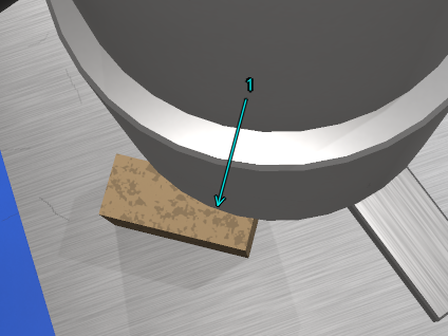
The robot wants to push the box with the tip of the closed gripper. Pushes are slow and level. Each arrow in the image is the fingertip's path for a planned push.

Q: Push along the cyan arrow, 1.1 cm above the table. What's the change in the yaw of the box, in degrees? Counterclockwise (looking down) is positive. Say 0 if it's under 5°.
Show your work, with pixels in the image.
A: The push goes from [246, 99] to [217, 205].
In the image, it goes mostly down.
The center of mass is at [184, 207].
The push's line passes right of the center of mass.
Pushing down, right of the center of mass, turns it clockwise.
Answer: -29
